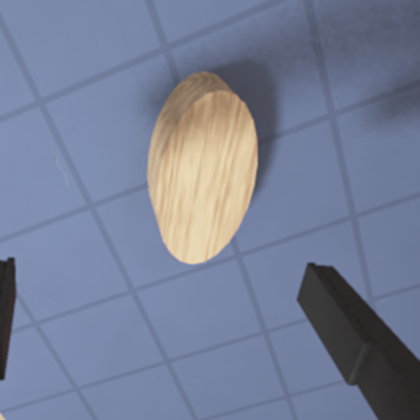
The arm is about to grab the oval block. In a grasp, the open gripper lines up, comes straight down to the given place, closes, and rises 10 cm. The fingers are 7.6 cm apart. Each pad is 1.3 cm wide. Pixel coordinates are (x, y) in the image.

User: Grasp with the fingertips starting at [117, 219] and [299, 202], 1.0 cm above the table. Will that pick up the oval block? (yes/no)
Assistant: yes
